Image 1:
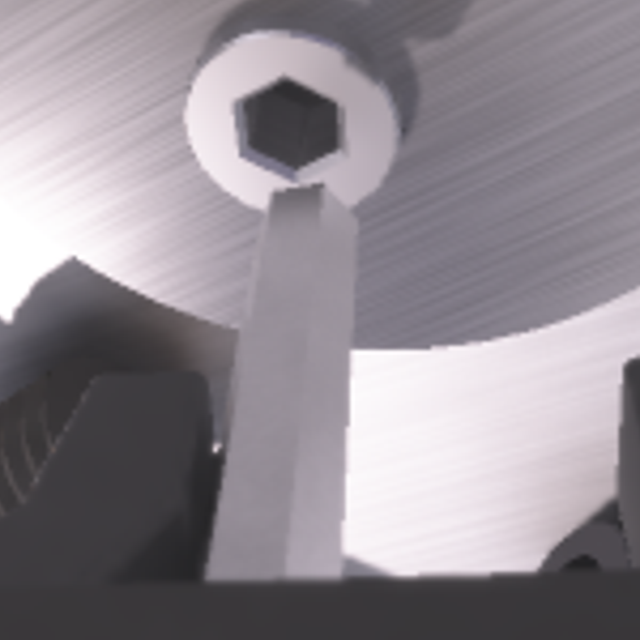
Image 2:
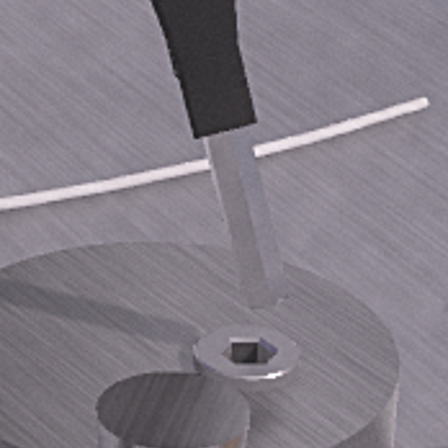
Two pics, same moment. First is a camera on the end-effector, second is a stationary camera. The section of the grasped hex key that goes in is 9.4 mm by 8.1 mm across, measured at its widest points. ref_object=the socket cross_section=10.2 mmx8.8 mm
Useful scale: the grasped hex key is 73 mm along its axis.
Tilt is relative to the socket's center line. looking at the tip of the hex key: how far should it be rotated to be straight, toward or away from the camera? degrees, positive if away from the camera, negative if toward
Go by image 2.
+3°
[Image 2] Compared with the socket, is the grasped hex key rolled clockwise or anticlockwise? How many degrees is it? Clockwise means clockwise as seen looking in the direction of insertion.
21° clockwise
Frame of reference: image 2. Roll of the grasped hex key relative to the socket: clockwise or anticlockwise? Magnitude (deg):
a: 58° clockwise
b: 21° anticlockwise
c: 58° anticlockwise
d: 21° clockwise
d
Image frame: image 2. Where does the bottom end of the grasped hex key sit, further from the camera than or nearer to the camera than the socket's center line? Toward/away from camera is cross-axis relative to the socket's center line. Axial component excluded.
further
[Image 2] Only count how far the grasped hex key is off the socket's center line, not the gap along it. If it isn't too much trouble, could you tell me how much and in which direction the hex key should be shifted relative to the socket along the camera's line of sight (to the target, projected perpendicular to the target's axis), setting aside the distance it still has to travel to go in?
3.1 mm toward the camera
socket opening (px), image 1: (290, 131)
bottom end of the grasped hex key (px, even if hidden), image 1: (307, 226)
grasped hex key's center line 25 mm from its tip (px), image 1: (293, 350)
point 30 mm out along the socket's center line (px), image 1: (242, 345)
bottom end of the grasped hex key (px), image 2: (266, 298)
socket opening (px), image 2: (247, 350)
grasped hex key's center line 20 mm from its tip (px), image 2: (243, 204)
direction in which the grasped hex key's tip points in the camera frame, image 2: [0.24, 0.91, 0.35]
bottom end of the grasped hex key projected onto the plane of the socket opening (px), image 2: (264, 343)
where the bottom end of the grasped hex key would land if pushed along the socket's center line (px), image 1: (320, 162)
